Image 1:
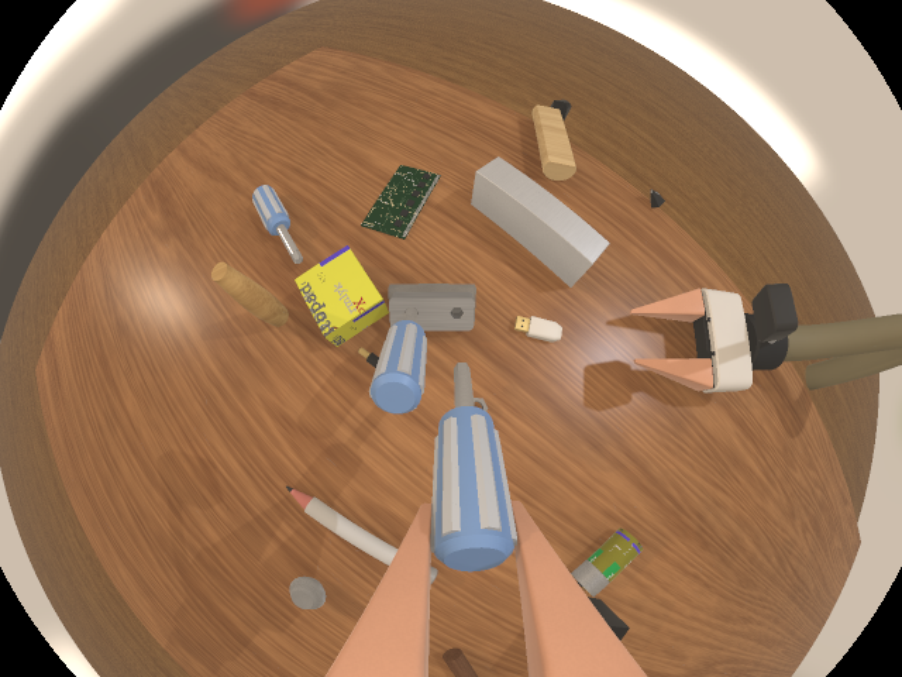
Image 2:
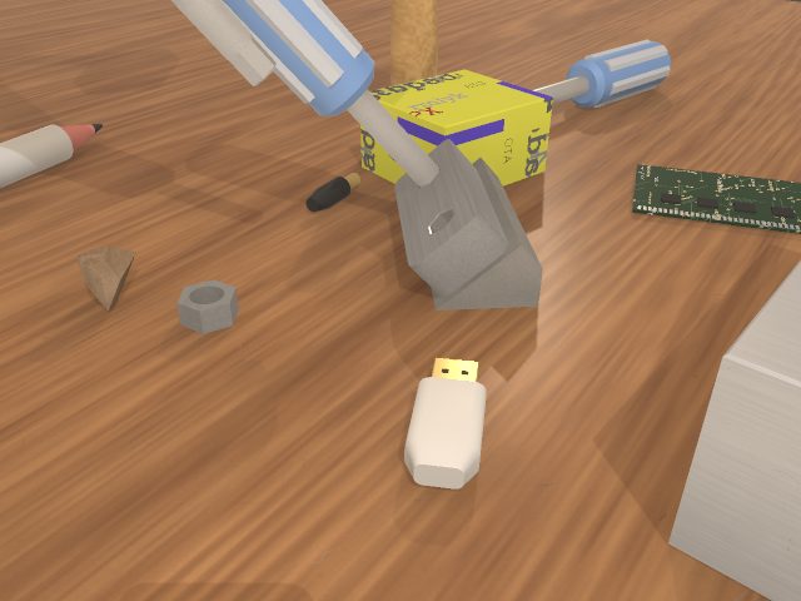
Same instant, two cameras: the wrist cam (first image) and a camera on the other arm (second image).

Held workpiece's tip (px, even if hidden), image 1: (461, 367)
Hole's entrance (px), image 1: (457, 313)
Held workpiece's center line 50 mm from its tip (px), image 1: (465, 420)
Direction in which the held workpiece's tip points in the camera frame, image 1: [-0.01, -0.42, 0.91]
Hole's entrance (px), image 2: (441, 220)
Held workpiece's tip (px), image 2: (265, 75)
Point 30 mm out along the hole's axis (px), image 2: (378, 155)
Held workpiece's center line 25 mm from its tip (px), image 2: (199, 4)
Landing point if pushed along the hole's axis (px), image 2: (422, 234)
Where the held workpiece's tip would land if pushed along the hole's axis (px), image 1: (456, 322)

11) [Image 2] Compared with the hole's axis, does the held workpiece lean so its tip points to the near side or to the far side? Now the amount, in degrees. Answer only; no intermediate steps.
Near side, 1°

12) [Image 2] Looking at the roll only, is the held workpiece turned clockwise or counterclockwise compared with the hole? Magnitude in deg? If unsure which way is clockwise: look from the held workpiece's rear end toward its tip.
Counterclockwise, 1°

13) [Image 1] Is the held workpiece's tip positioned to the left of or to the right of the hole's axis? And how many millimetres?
Left, 1.8 mm
